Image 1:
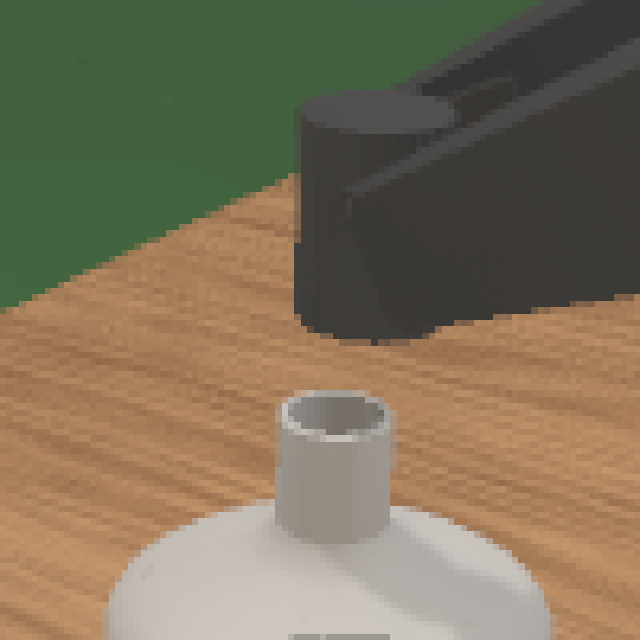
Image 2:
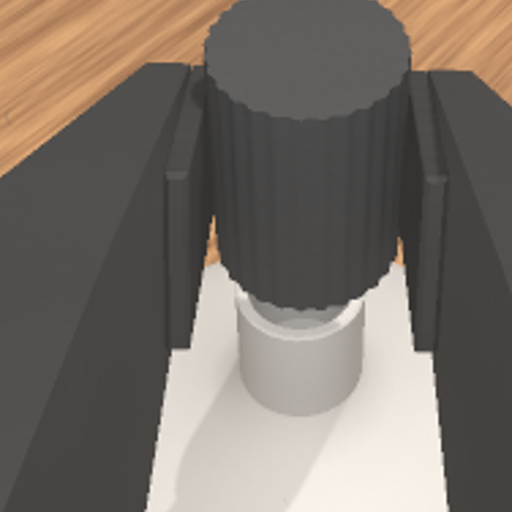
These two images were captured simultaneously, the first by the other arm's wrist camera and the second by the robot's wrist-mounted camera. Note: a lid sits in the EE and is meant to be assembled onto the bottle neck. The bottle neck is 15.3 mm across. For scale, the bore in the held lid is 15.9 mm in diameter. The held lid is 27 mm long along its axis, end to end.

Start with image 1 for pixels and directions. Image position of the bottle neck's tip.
(336, 413)
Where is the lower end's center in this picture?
(371, 314)
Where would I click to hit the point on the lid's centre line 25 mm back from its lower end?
(377, 127)
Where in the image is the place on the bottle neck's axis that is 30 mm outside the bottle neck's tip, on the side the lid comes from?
(342, 195)
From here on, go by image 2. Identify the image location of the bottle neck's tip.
(300, 285)
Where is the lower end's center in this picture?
(308, 237)
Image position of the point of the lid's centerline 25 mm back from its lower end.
(308, 65)
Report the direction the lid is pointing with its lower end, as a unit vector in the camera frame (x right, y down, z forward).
[-0.05, 0.76, 0.65]
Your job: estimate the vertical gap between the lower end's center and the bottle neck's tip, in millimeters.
13.6 mm
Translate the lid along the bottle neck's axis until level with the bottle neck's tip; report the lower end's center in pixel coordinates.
(308, 315)
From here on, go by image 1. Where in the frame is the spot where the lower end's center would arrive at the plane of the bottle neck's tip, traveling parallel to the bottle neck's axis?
(368, 409)
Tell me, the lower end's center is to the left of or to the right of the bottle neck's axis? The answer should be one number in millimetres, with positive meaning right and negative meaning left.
4.2
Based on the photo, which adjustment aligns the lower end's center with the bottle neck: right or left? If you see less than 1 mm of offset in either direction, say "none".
Left
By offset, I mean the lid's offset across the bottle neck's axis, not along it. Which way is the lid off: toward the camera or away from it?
Away from the camera, 1.4 mm.
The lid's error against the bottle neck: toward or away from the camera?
Away
